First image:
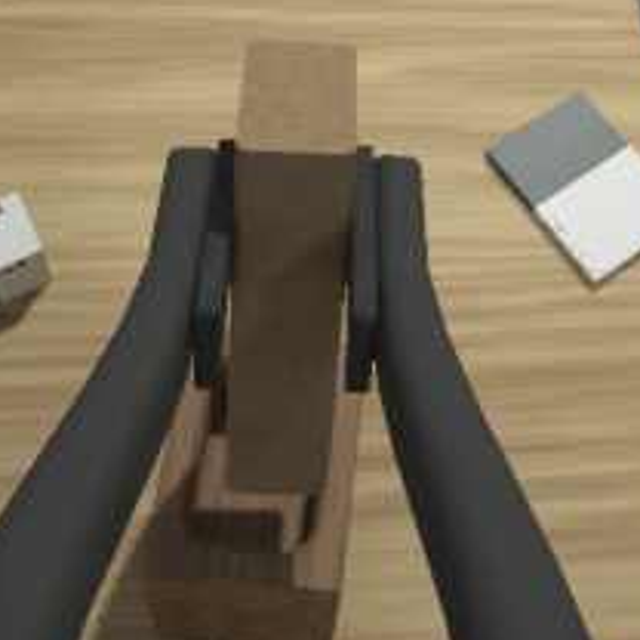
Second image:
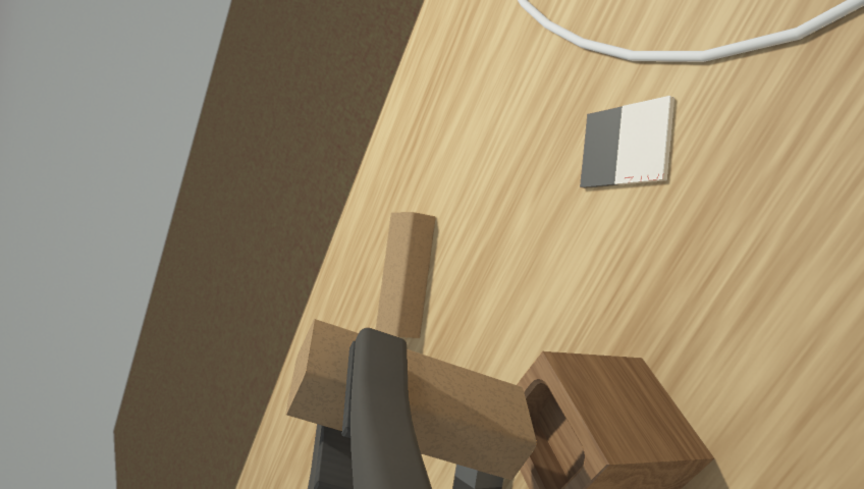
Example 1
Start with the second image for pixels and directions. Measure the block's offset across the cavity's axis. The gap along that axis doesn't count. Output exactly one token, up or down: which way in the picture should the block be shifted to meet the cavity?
down

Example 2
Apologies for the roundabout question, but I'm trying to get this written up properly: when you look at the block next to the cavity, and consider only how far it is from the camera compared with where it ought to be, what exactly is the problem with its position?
It's too close to the camera

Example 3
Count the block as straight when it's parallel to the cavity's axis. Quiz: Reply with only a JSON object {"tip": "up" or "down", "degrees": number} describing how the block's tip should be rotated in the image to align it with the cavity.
{"tip": "up", "degrees": 16}

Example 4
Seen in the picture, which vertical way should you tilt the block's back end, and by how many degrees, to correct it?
Down, 16°

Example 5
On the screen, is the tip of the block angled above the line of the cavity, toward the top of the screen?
No

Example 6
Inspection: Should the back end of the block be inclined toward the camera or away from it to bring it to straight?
The back end should be inclined 13° toward the camera.

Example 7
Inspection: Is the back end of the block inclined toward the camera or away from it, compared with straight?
The back end is inclined 13° away from the camera.

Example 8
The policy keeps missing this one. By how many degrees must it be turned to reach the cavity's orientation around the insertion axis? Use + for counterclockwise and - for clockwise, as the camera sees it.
-5°

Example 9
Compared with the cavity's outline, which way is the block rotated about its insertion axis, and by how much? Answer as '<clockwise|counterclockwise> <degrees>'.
counterclockwise 5
